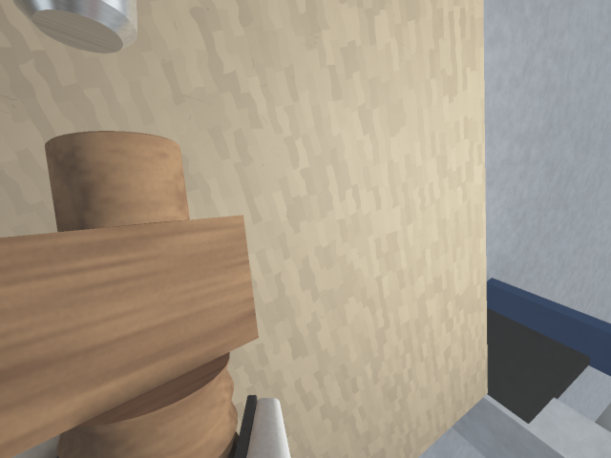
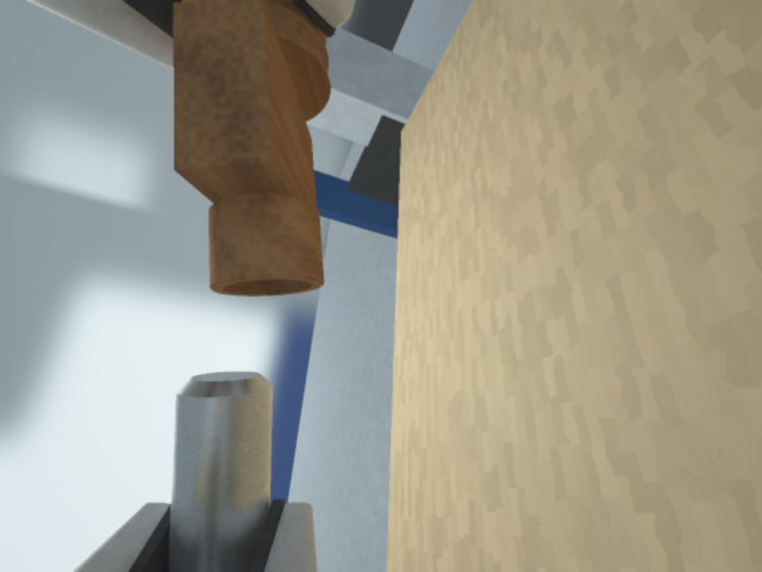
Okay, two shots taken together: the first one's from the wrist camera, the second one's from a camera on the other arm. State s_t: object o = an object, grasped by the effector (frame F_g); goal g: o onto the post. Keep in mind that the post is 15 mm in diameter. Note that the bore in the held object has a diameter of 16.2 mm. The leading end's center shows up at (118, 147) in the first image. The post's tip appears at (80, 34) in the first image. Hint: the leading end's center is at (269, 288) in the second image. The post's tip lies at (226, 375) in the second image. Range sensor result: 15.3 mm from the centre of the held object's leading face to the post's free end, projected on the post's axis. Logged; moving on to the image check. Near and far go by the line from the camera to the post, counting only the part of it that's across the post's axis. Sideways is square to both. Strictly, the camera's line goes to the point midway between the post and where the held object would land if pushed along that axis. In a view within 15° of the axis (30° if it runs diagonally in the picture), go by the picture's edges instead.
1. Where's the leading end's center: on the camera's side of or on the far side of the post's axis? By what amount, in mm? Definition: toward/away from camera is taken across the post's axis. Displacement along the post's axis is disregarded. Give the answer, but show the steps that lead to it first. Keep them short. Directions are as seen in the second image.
The second image: leading end at (269, 288), post at (226, 375)
The first image: leading end at (118, 147), post at (80, 34)
Let g be the gap along the axis, d the offset away from the second image's camera, and s the offset to the right in the second image
s ≈ 6.8 mm
In the second image it looks 15.7 mm out along the axis: 0.99 g + 0.14 d - 0.01 s = 15.7
In the first image it looks 5.1 mm across the axis (right is positive): 0.99 d + 0.12 s = 5.1
Solving: g = 15.3 mm, d = 4.3 mm
Final answer: Far side, 4.3 mm

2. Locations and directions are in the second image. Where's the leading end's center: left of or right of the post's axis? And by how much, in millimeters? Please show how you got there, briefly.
Leading end at (269, 288), post at (226, 375)
Gap along the axis ≈ 15.3 mm
Pushed straight on, it lands at (267, 370)
Its miss has a component of 40.6 px right
Scale that way ≈ 5.99 px/mm
Offset = 40.6 / 5.99 = 6.8 mm
Final answer: Right, 6.8 mm

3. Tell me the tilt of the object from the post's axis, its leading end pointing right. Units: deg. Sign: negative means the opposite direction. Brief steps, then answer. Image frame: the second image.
Leading end at (269, 288)
50 mm back along its center line: (258, 53)
If it were straight, that would be at (275, 37)
The difference has a component of 15.5 px left
At about 5.24 px/mm, that's 15.5 / 5.24 = 3.0 mm
Its tail end leans asin(3.0 / 50) = 3° that way, so its leading end points right
Final answer: +3

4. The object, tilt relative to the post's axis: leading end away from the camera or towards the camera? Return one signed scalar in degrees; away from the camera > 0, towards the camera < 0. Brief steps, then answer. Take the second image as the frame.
If it were straight, the object would be seen about 94° from end-on
It's seen about 100° from end-on
Its tail end leans 100 - 94 = 6° away from the camera, so its leading end points towards the camera
Final answer: -6
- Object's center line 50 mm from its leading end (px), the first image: (156, 414)
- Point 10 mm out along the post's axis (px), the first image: (82, 101)
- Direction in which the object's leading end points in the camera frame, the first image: [-0.12, -0.99, -0.05]
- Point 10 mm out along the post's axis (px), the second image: (228, 316)
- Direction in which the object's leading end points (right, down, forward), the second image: [0.09, 0.98, -0.16]
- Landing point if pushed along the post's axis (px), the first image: (117, 60)
